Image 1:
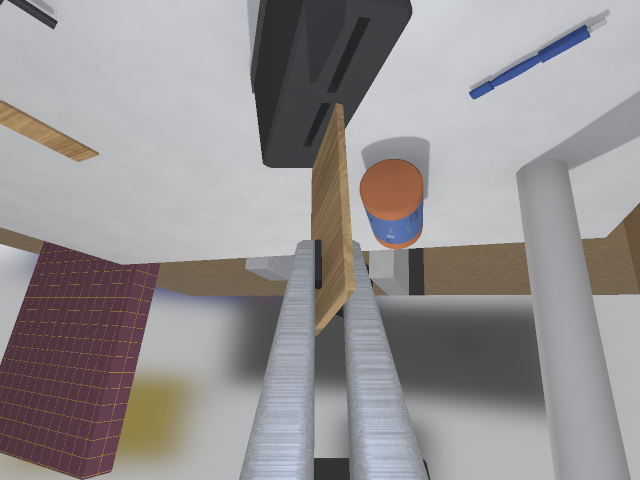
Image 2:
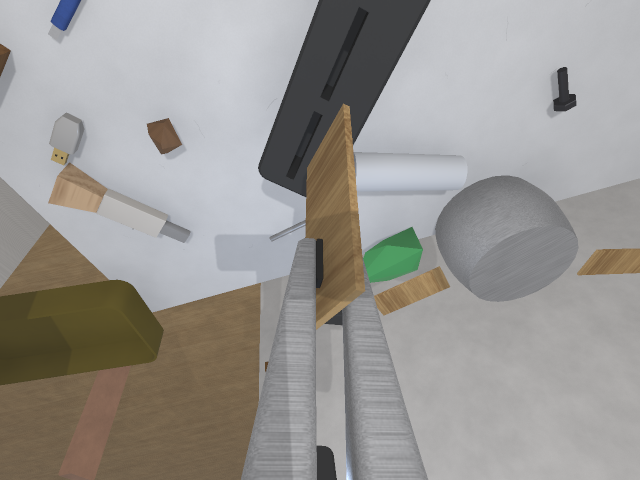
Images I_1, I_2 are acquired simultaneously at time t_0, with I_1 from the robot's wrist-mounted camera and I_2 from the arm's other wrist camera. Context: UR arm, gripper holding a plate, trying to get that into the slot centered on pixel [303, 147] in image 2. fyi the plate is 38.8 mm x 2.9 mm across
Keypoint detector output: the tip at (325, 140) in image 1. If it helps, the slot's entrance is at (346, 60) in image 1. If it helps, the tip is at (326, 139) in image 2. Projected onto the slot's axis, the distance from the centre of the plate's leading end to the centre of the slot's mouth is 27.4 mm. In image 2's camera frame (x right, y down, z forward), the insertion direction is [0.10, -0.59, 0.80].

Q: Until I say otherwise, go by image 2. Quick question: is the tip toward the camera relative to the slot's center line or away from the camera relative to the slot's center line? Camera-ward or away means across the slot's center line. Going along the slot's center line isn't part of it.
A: toward
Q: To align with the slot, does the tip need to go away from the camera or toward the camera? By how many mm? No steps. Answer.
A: away, 18.2 mm
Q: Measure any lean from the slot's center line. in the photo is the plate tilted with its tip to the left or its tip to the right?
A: left
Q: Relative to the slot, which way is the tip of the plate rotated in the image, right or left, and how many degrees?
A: Left, 11 degrees
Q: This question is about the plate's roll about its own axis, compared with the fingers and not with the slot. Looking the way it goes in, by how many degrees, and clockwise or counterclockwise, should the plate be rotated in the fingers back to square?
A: It should be rotated 16° counterclockwise back to square.
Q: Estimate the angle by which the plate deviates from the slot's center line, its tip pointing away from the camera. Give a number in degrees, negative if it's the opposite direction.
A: -18
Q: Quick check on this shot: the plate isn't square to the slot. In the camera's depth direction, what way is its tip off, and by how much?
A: Toward the camera, 18°
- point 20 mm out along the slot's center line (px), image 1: (354, 99)
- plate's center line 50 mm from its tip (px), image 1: (327, 228)
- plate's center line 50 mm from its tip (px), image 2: (328, 227)
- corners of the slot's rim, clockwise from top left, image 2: (314, 111), (322, 115), (293, 179), (285, 176)
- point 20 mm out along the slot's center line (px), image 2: (297, 162)
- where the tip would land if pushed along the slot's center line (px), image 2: (330, 121)
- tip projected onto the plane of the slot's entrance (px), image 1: (317, 90)
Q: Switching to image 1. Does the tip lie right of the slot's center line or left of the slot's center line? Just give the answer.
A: left
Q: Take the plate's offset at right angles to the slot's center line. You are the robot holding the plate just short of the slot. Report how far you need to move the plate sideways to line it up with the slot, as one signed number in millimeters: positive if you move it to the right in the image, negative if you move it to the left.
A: +15.3 mm
